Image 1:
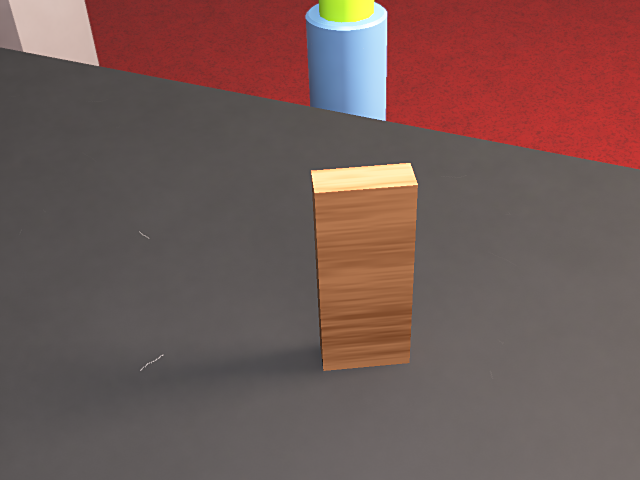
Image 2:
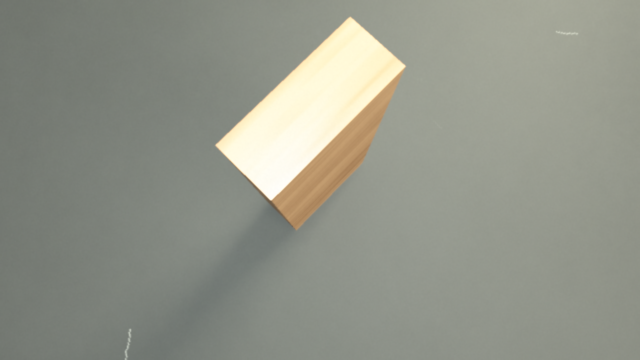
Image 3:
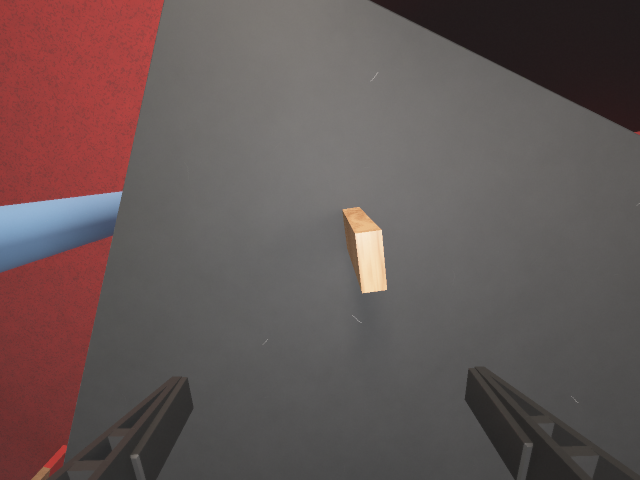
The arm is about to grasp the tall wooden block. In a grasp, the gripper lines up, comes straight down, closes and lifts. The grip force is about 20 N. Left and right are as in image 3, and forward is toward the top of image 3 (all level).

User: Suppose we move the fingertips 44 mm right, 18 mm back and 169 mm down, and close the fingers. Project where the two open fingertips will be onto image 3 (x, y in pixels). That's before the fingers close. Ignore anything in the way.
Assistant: (322, 263) and (416, 260)

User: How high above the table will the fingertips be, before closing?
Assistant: 87 mm

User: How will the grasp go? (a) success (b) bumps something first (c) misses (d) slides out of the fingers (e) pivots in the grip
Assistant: a
